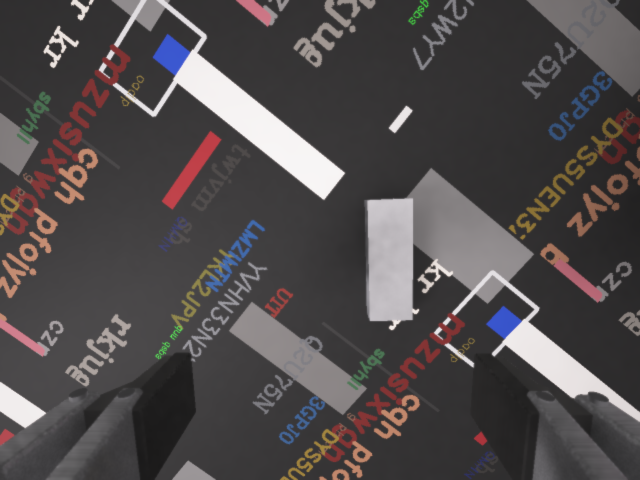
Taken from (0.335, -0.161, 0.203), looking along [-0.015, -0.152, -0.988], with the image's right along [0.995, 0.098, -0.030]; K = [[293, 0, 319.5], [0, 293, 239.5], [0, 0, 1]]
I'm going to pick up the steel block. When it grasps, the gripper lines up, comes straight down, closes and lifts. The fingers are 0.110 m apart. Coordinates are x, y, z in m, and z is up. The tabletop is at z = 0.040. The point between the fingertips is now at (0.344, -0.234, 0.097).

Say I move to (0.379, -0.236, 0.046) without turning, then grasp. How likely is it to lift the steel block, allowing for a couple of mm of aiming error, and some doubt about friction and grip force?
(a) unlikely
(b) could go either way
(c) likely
b
